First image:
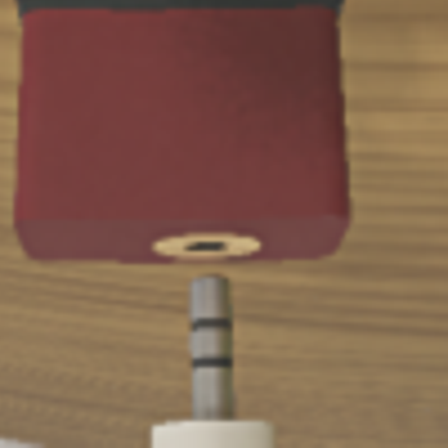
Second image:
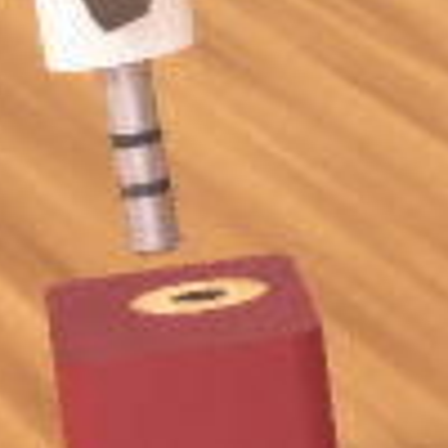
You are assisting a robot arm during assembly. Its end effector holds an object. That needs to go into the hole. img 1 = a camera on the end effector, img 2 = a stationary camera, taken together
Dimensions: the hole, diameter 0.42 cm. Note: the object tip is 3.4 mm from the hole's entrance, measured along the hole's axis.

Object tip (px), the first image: (210, 277)
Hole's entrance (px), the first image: (207, 246)
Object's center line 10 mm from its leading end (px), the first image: (212, 384)
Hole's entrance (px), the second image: (199, 296)
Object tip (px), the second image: (157, 252)
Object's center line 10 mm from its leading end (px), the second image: (132, 110)
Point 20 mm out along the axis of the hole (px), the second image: (161, 10)
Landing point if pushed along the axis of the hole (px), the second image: (163, 300)
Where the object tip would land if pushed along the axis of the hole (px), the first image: (210, 240)

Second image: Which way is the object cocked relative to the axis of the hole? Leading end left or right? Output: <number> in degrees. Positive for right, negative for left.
+2

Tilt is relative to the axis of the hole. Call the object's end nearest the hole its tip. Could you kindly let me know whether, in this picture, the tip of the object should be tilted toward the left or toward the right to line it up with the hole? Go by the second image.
The tip should be tilted toward the left.

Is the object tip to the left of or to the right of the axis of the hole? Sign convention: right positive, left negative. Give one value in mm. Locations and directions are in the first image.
+0.3

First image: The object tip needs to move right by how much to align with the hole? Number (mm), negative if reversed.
-0.3
